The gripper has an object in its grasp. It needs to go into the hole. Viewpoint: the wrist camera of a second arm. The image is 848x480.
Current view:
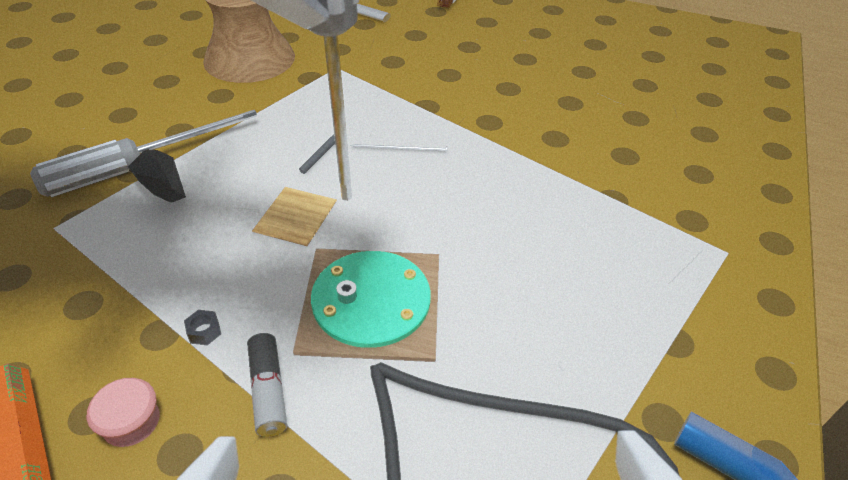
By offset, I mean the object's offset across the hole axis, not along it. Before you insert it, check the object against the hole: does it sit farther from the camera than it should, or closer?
Closer

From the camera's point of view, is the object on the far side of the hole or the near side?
The near side

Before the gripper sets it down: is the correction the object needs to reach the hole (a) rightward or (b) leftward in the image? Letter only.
b

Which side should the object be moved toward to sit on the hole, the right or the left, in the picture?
left

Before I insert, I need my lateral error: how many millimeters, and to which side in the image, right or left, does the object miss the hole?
4 mm, right

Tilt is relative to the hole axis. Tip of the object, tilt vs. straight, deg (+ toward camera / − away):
-3°

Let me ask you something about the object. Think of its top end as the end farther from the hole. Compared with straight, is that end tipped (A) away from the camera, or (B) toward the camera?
B

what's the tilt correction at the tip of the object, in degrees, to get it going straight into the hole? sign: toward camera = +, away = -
+3°
